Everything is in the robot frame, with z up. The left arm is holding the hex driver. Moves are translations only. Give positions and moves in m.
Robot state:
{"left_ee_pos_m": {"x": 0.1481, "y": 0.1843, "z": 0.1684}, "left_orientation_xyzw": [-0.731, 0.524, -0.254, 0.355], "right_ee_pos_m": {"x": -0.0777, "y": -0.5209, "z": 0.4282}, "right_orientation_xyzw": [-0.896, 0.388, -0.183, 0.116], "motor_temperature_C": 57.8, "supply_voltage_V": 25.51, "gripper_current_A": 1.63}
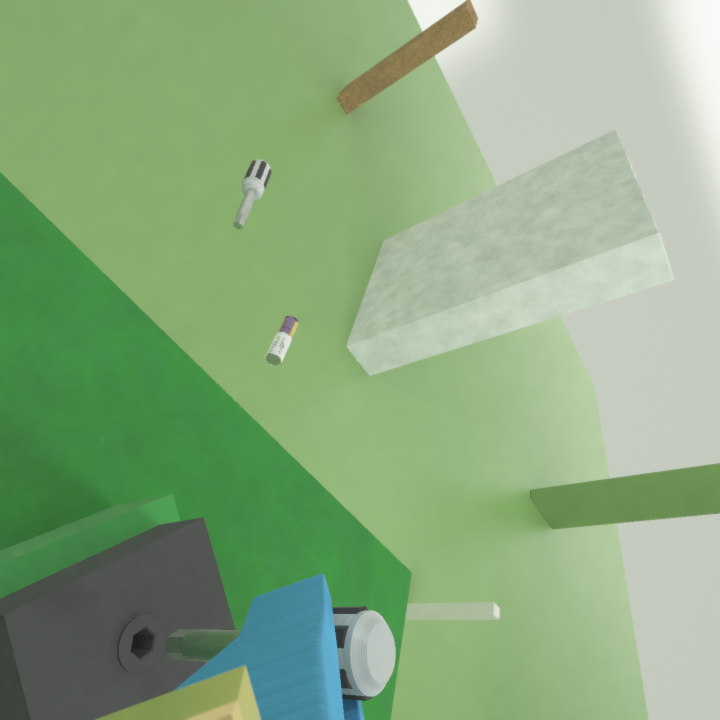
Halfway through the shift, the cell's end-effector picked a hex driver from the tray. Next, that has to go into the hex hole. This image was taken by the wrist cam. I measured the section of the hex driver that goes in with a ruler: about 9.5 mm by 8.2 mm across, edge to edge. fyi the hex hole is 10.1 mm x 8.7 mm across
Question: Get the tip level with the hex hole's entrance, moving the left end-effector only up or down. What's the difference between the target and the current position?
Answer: {"x": 0.0000, "y": 0.0000, "z": -0.0193}

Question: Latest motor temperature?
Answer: 57.8 C

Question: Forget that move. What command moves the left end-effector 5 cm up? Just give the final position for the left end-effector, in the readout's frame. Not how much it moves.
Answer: {"x": 0.1481, "y": 0.1843, "z": 0.2184}
